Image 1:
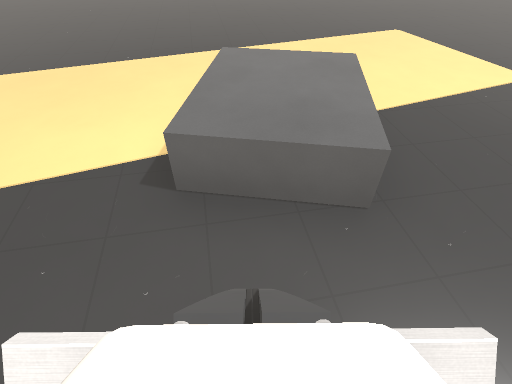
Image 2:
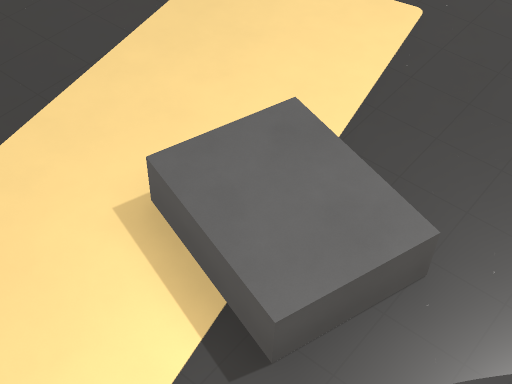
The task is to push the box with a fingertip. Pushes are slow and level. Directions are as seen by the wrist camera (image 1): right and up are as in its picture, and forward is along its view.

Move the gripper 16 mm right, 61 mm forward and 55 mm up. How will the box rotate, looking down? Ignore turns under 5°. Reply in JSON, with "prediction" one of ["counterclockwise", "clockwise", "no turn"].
{"prediction": "no turn"}

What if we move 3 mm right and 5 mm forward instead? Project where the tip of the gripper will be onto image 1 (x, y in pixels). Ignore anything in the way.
(260, 289)
